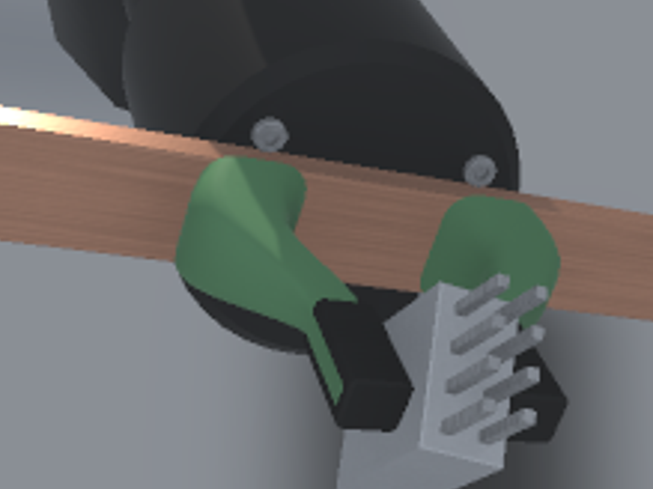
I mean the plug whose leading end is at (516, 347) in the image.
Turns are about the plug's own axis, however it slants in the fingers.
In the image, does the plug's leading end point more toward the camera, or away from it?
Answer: toward
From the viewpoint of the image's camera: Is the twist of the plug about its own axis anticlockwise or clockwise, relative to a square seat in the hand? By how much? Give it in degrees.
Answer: clockwise, 10°
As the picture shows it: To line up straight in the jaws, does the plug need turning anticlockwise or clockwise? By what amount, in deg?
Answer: anticlockwise, 10°
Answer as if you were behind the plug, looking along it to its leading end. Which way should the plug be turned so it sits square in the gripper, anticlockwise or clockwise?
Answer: clockwise
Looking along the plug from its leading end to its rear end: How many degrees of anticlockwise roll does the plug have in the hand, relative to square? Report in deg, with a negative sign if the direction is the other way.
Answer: -10
